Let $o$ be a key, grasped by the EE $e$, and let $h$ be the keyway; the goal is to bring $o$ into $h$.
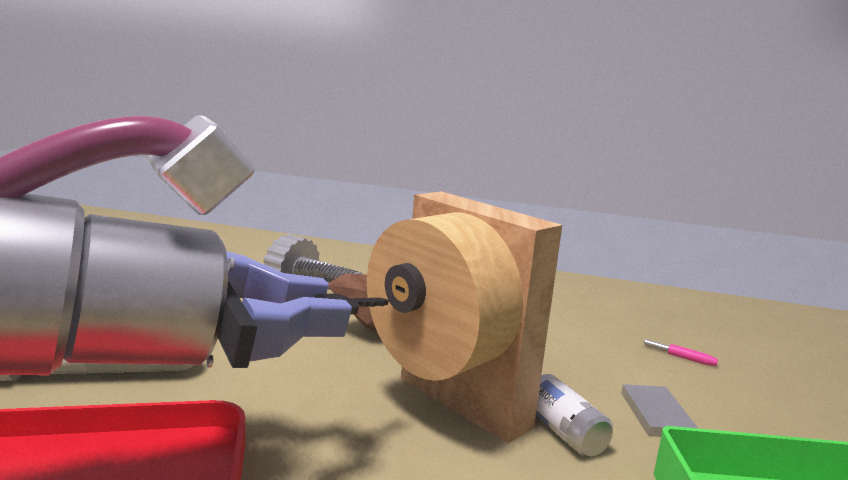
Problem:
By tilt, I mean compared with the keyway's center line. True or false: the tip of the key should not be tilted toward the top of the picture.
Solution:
False
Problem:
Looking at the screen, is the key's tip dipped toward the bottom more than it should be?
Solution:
Yes
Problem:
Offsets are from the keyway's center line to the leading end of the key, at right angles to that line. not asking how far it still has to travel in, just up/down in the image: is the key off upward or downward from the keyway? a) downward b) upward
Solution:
a
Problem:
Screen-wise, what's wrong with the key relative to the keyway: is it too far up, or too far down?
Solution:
It's too far down on the screen.
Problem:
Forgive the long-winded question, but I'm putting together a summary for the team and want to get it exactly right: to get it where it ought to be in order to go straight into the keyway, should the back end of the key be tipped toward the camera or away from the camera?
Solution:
Away
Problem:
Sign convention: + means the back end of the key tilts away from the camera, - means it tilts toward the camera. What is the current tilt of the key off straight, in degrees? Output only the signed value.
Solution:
-6
